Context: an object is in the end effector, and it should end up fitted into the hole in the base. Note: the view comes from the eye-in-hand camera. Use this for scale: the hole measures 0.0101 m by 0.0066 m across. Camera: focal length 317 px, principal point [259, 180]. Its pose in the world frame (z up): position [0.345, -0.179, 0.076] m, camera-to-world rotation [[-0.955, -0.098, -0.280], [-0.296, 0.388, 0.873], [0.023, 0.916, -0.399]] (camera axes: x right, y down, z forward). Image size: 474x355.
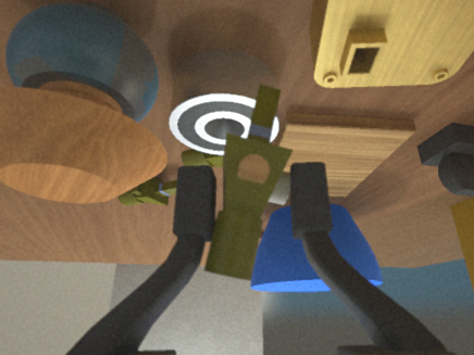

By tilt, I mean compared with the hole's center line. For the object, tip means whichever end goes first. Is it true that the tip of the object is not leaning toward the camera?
No

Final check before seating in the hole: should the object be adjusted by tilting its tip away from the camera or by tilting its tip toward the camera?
It should be adjusted by tilting its tip 4° away from the camera.

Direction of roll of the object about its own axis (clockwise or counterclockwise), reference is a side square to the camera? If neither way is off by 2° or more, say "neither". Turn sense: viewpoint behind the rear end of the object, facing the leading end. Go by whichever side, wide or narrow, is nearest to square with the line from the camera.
Clockwise

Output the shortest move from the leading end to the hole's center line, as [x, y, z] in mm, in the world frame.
[-26.8, -9.1, 0.0]

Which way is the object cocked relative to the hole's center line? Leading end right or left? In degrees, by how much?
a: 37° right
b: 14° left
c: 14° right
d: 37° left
c

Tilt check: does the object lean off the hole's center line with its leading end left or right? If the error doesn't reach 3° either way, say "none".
Right

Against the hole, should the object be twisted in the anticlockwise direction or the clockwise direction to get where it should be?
anticlockwise

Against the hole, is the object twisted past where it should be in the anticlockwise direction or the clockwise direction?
clockwise

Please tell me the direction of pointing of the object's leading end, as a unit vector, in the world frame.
[-0.17, -0.19, -0.97]

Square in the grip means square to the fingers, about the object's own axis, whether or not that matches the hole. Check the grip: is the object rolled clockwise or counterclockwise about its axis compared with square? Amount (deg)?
Clockwise, 10°

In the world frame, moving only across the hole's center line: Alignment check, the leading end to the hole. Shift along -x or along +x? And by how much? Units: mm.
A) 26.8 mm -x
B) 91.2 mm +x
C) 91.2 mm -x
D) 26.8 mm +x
A
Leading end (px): [267, 95]
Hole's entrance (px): [363, 61]
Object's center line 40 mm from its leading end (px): [236, 236]
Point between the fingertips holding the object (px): [252, 171]
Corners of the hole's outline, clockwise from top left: [356, 48], [380, 47], [369, 73], [347, 74]
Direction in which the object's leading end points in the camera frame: [0.20, -0.94, 0.27]
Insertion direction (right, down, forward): [-0.02, -0.92, 0.40]
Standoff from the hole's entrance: 10.9 mm
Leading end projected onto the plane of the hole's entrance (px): [266, 65]
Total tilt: 15°
